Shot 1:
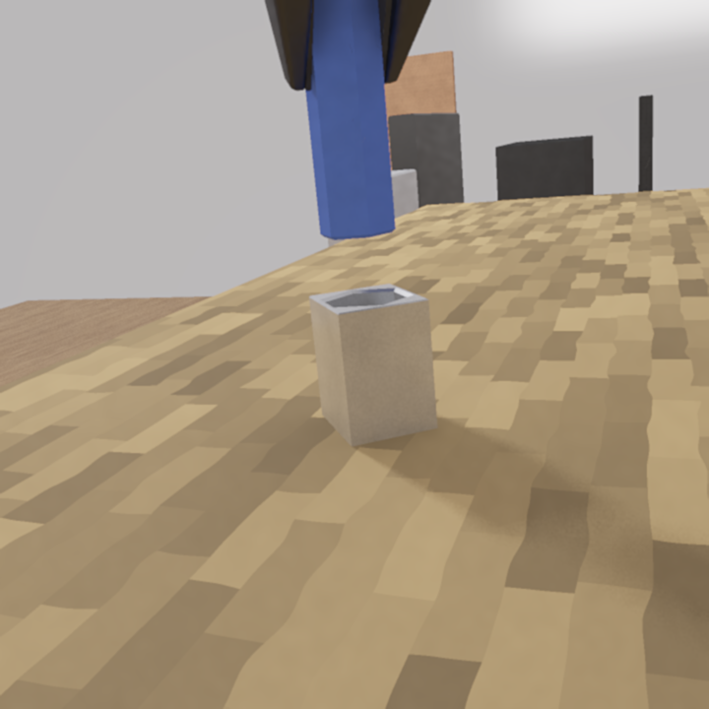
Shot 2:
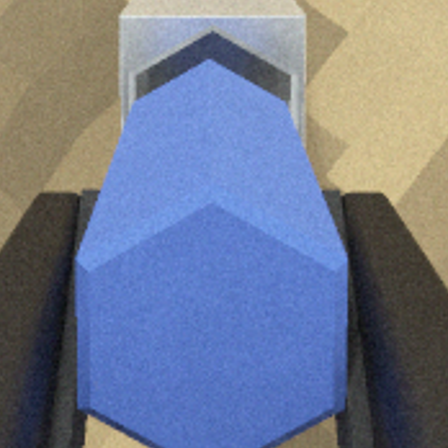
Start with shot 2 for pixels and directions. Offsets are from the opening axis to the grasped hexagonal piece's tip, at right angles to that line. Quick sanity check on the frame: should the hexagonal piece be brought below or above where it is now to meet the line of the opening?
Below

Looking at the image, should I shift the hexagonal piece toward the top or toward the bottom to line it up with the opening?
Shift it toward the bottom of the image.
